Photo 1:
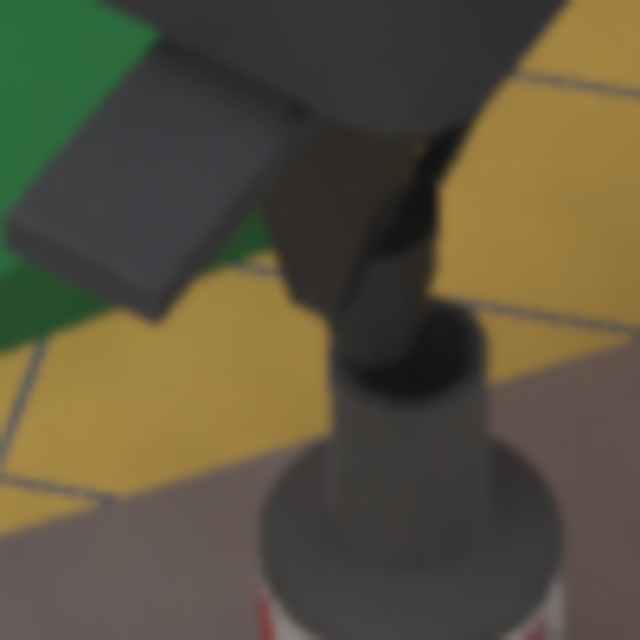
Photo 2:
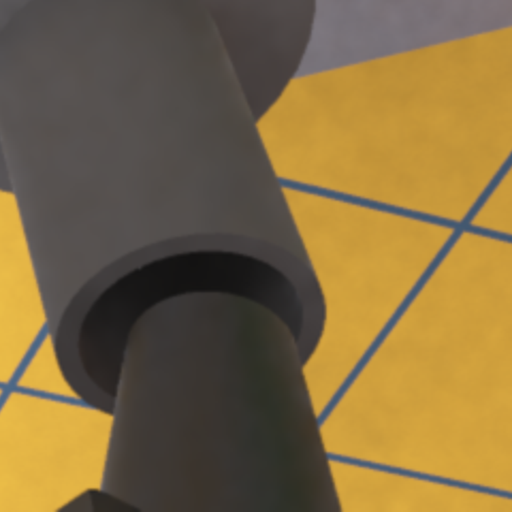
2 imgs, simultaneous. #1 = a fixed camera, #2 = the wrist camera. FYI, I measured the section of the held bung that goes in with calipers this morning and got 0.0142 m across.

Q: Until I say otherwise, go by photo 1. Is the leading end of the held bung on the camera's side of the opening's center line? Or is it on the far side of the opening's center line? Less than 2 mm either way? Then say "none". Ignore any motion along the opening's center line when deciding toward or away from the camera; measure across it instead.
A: none

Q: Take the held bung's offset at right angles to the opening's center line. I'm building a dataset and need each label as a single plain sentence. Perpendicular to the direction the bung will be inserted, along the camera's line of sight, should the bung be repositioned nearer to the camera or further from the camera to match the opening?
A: It should be repositioned further from the camera.

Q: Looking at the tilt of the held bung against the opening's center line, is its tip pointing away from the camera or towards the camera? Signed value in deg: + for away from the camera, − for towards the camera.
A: 13

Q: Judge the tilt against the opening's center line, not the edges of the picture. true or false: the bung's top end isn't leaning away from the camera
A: true

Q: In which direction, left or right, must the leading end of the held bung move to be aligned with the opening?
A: Right
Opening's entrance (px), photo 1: (408, 349)
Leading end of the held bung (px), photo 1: (373, 323)
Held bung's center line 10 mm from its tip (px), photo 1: (373, 277)
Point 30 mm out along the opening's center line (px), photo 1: (407, 160)
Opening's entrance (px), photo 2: (190, 332)
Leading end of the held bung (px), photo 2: (211, 353)
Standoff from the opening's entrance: 5.4 mm
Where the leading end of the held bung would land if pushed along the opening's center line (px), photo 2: (190, 290)
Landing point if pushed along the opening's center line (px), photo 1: (374, 356)
